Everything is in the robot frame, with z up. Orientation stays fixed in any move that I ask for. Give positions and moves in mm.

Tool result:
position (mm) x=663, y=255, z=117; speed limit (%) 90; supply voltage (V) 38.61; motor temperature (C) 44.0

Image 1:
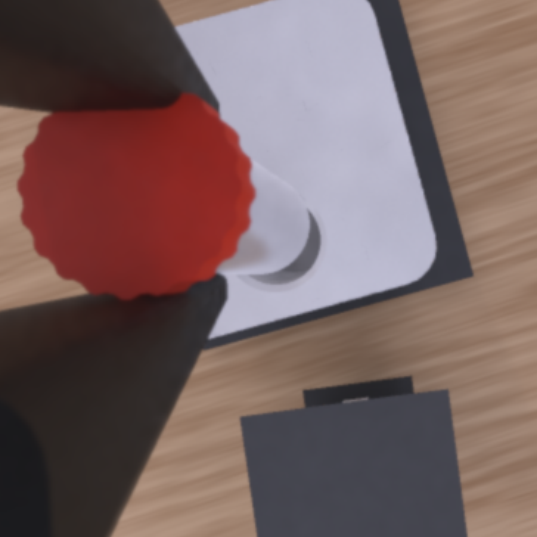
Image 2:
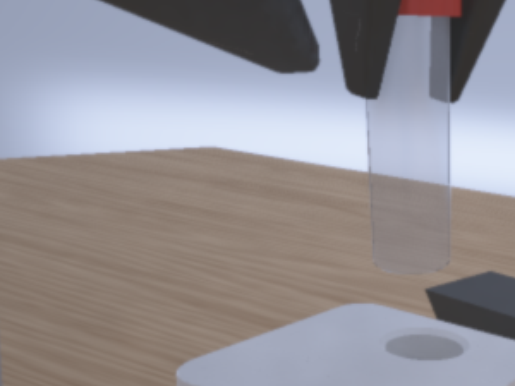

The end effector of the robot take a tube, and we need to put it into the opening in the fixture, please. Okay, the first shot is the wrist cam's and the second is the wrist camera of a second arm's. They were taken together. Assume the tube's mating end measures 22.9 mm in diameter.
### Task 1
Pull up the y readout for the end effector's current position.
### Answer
255
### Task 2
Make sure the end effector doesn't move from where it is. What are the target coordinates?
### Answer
x=663, y=255, z=117
